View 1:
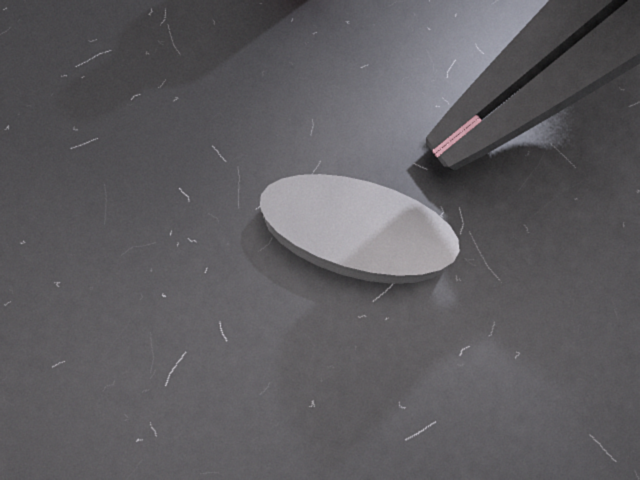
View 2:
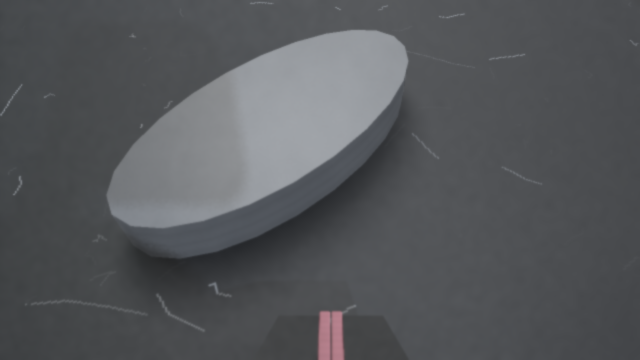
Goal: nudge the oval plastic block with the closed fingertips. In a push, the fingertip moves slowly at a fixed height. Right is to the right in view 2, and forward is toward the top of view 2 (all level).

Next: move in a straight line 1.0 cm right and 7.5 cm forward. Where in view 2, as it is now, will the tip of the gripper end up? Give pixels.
(359, 80)

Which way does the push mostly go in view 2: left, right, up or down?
up

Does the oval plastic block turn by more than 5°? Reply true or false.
true
